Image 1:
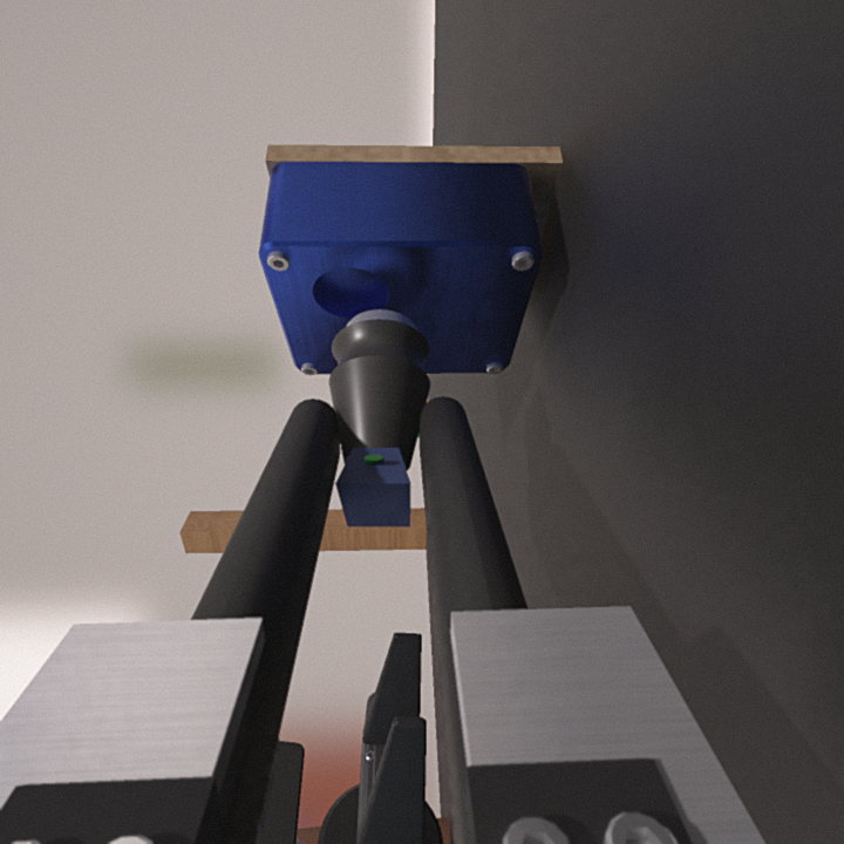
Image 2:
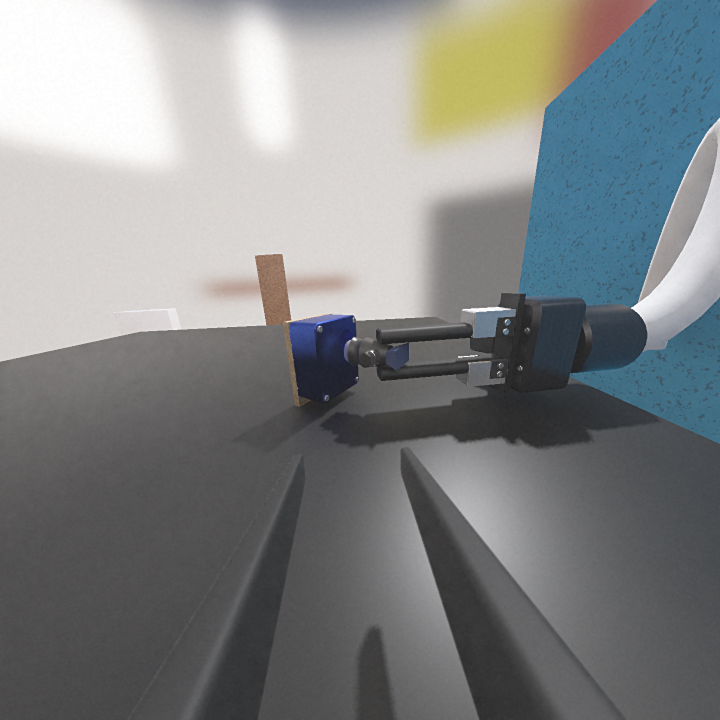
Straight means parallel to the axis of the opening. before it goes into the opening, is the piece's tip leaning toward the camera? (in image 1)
no
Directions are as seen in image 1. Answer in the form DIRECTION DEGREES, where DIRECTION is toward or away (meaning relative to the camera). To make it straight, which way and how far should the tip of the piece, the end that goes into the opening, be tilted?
toward 2
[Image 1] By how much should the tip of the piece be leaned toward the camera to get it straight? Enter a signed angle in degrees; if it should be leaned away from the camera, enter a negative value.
2°
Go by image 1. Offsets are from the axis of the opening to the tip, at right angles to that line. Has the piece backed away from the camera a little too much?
Yes
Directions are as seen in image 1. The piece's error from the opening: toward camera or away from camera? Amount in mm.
Away from camera, 6.5 mm.
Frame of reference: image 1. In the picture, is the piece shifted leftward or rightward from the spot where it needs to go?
It's shifted rightward.
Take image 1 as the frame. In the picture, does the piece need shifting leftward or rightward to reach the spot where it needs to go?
It needs shifting leftward.
